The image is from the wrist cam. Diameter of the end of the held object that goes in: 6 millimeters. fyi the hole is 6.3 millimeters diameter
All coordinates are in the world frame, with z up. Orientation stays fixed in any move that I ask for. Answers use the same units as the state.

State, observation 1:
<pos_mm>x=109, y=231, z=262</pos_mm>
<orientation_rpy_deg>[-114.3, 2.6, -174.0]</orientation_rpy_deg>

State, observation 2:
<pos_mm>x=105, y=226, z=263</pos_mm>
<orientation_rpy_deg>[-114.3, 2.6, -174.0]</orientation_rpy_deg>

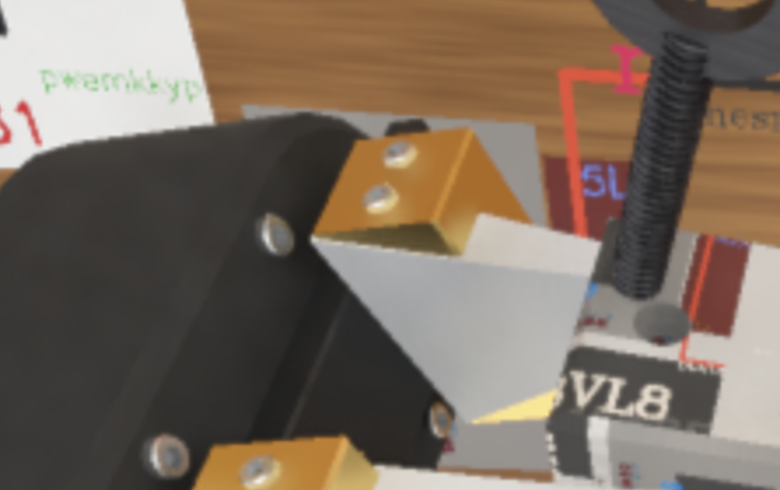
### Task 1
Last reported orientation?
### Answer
[-114.3, 2.6, -174.0]
